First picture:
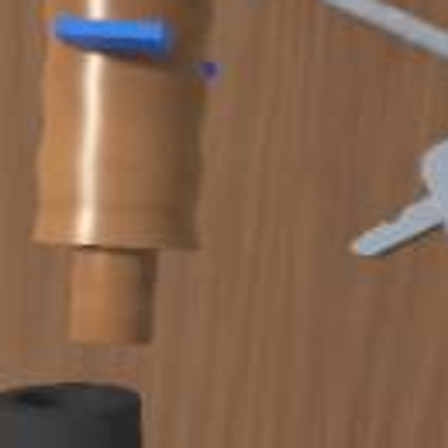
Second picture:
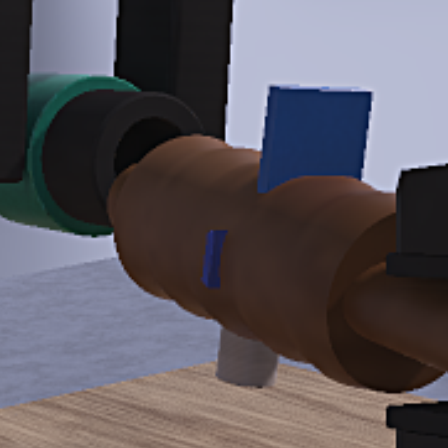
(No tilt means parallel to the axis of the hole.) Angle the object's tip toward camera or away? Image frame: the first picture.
away

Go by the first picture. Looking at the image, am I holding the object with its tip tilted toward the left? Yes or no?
Yes

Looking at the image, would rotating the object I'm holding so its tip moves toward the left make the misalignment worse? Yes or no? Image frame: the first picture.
Yes

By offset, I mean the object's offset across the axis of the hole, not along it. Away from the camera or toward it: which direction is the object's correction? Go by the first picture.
Toward the camera.

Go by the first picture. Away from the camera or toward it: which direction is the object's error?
Away from the camera.

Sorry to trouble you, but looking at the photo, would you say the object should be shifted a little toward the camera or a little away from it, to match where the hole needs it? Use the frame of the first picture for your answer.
toward

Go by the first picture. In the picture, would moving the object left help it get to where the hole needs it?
Yes

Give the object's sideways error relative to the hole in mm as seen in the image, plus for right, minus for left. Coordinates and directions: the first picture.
+4.8 mm
